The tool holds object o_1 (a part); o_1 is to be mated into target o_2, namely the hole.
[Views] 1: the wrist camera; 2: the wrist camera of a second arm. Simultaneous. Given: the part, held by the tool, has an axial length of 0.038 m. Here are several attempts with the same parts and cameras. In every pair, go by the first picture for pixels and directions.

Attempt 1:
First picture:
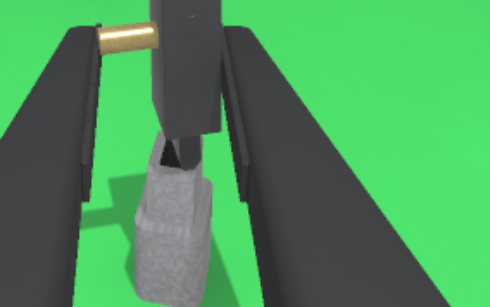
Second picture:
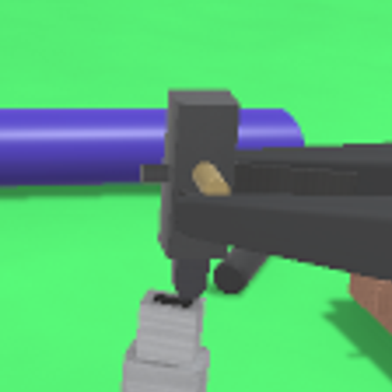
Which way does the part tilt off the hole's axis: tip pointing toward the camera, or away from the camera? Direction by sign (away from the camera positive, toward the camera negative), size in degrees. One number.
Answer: -1
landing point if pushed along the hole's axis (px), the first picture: (186, 164)

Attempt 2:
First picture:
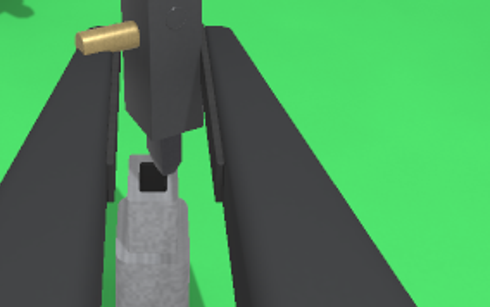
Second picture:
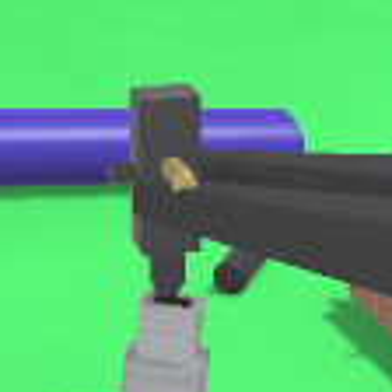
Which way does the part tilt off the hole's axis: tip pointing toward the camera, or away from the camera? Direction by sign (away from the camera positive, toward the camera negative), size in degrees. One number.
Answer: -6
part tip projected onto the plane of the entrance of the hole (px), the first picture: (164, 170)

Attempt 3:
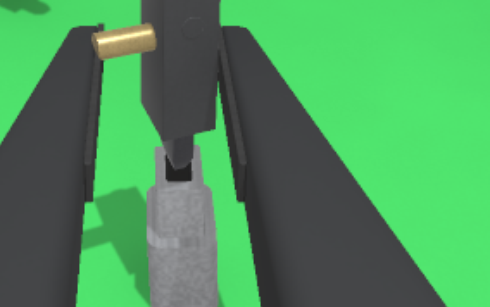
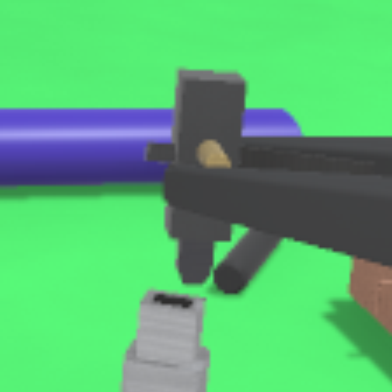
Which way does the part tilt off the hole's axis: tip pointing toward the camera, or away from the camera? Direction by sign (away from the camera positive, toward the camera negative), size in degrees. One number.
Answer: -1
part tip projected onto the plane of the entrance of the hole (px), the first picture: (177, 180)

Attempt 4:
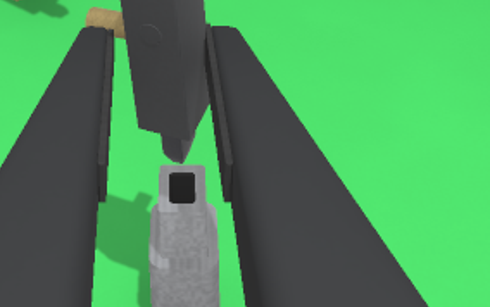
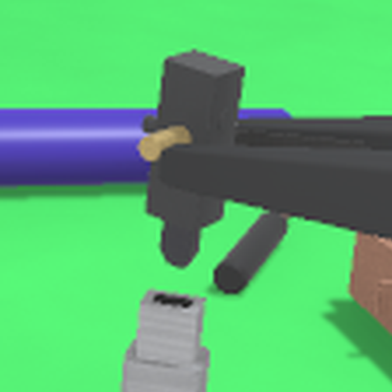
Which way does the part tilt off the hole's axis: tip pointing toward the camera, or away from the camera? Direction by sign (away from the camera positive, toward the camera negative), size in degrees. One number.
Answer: 3
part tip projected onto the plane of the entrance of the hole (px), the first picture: (182, 187)

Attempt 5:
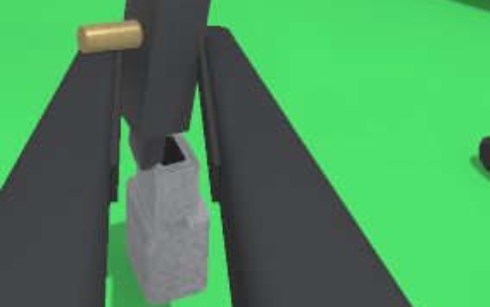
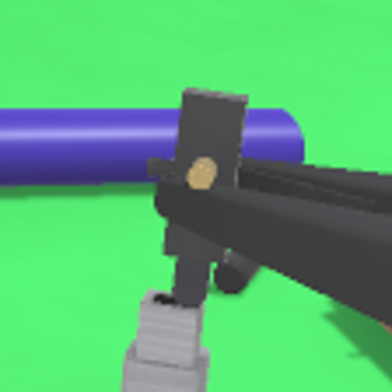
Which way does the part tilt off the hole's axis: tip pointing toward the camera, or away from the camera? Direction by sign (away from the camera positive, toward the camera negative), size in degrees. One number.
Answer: -2
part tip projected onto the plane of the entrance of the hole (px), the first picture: (142, 172)

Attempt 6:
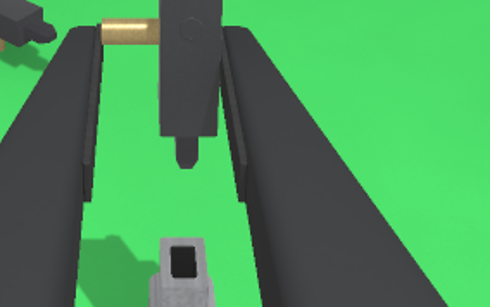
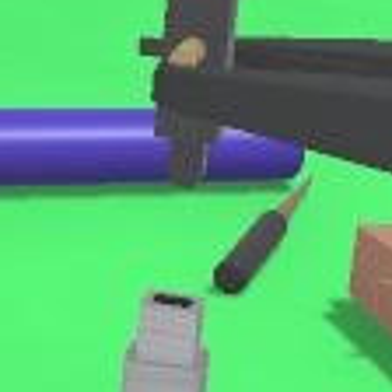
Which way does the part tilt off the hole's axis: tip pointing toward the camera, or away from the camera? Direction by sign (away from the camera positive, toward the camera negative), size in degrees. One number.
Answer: 0
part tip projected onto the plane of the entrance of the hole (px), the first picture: (183, 261)
